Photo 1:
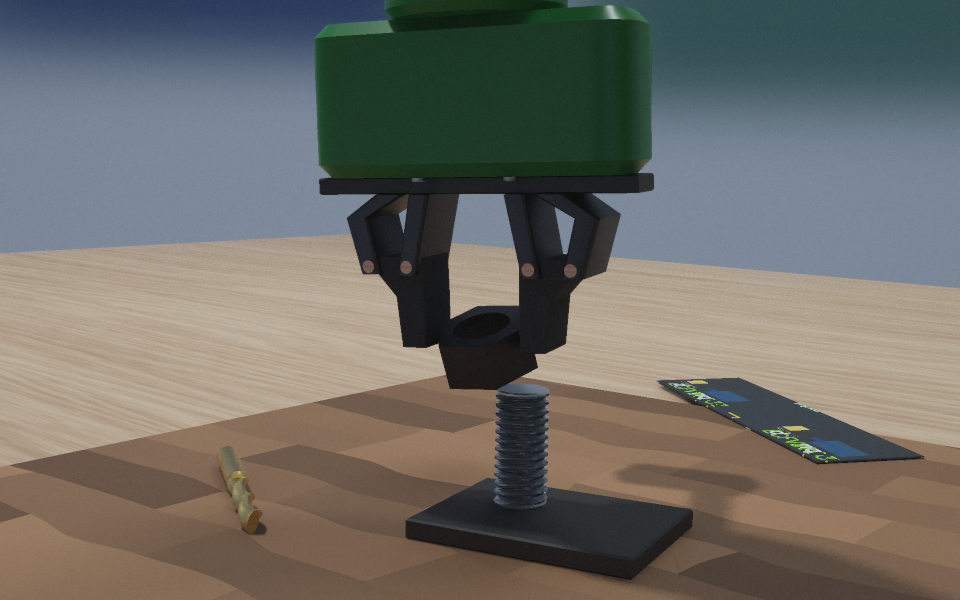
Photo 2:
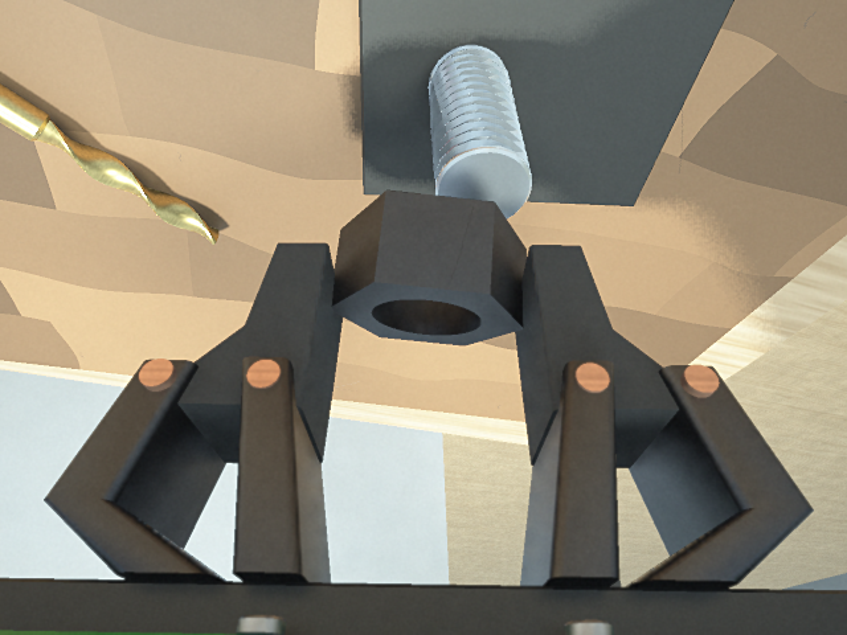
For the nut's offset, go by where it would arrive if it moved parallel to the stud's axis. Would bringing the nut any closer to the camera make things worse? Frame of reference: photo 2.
No
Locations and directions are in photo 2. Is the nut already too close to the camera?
No
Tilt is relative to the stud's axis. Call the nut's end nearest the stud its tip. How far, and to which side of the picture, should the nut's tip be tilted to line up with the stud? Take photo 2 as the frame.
9° to the left
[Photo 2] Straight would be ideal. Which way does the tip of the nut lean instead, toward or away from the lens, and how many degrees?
Toward the lens, 19°
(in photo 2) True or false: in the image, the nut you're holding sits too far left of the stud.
True
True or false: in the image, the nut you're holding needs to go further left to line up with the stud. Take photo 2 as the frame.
False
